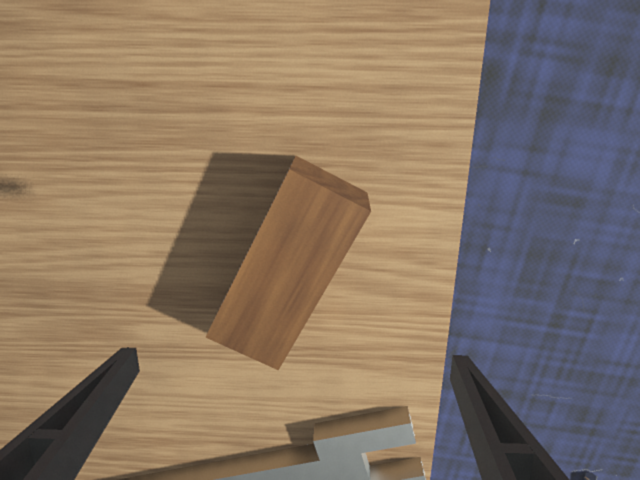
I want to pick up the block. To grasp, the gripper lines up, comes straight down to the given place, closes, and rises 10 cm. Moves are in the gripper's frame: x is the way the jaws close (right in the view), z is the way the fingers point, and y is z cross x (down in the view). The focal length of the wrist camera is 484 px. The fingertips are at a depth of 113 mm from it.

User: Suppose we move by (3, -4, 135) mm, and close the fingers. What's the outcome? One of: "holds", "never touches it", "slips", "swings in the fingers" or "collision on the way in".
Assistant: holds

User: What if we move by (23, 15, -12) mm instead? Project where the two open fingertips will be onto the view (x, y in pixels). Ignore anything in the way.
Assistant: (228, 448) and (563, 458)

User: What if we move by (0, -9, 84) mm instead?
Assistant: (219, 215) and (406, 217)
